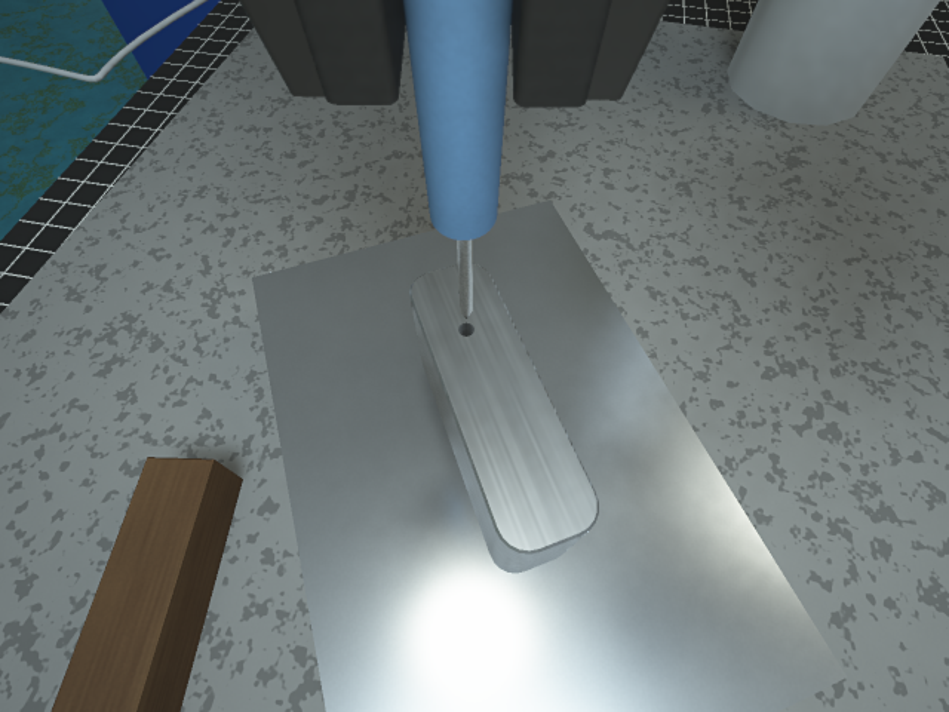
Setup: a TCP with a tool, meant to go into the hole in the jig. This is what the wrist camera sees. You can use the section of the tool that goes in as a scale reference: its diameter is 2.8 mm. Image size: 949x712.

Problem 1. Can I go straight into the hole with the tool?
Not yet. Tilt the tool's rear end 8° away from the camera, pivoting on its tip. Then guide it straight in.
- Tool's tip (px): (466, 318)
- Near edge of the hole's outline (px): (466, 336)
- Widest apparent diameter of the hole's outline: 16 px
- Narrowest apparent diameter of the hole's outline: 13 px
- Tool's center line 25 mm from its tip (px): (464, 260)
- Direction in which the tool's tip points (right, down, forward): [0.00, 0.38, 0.93]
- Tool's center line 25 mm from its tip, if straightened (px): (465, 246)
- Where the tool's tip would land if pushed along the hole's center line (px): (466, 328)
